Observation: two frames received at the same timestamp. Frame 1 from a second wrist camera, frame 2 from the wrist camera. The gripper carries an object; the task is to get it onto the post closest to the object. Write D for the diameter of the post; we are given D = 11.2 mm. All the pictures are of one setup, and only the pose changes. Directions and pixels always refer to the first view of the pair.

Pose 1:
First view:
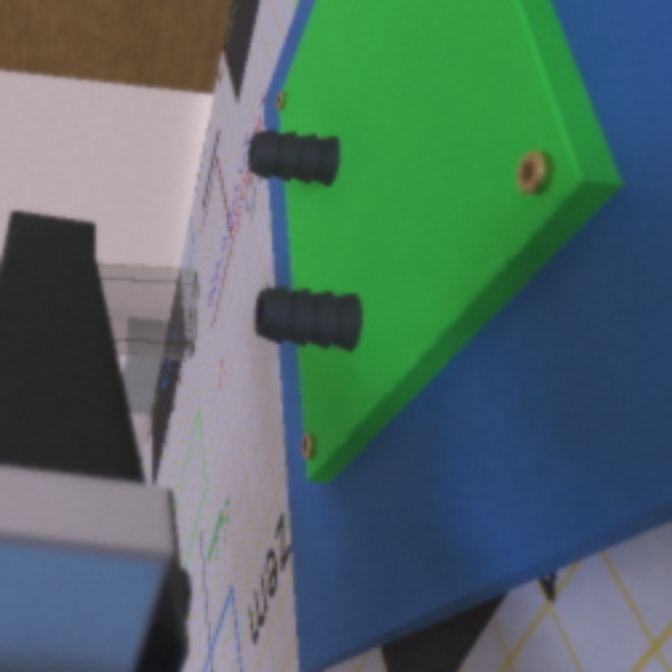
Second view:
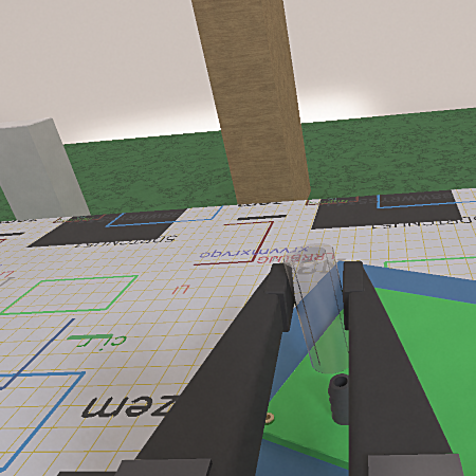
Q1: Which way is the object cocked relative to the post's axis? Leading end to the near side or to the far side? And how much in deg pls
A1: Near side, 4.4 deg
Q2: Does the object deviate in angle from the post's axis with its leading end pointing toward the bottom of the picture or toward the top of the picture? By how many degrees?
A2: Up, 2.6 deg

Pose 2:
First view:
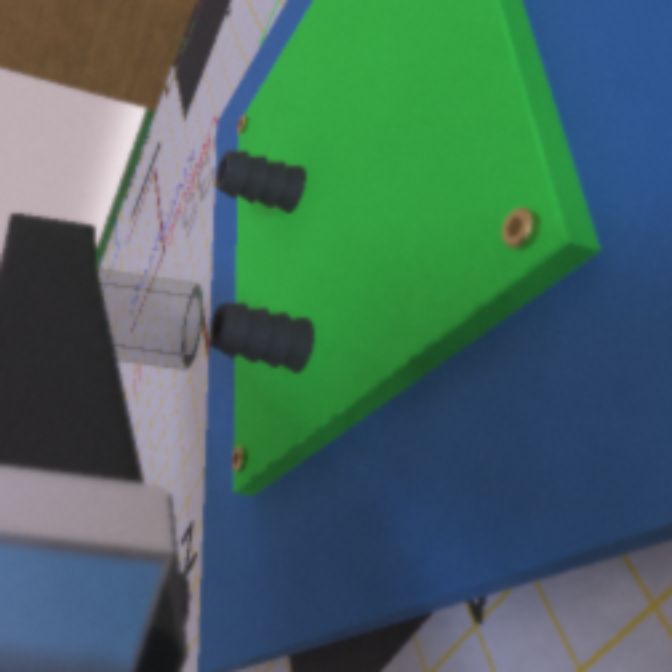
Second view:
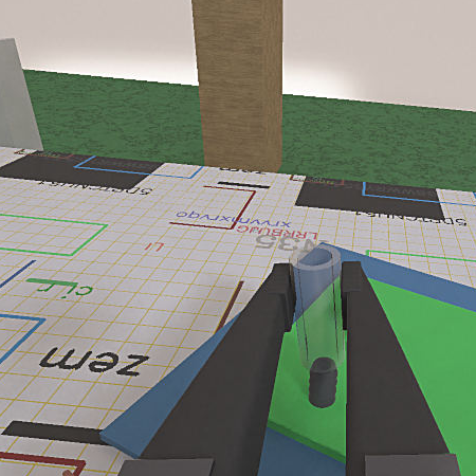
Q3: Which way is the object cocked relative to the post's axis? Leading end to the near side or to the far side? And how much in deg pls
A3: Near side, 3.9 deg
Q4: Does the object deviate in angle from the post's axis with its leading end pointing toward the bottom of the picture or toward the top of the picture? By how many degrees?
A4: Up, 5.2 deg

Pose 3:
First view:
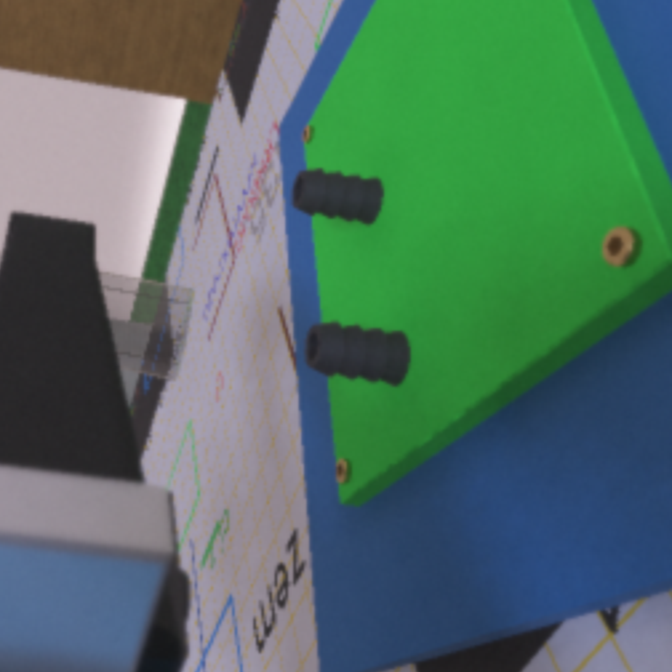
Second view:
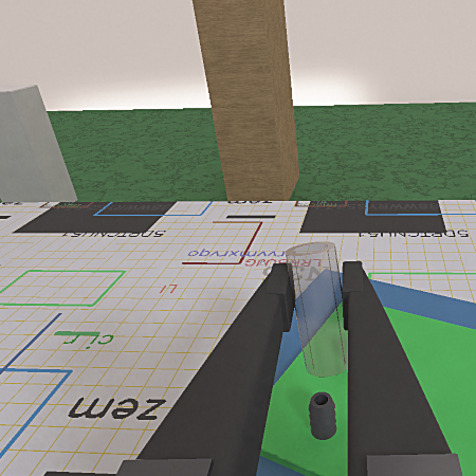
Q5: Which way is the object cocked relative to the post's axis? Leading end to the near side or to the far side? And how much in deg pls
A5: Near side, 15.2 deg
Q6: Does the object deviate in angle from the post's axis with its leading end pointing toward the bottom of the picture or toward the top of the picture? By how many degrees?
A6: Down, 3.3 deg
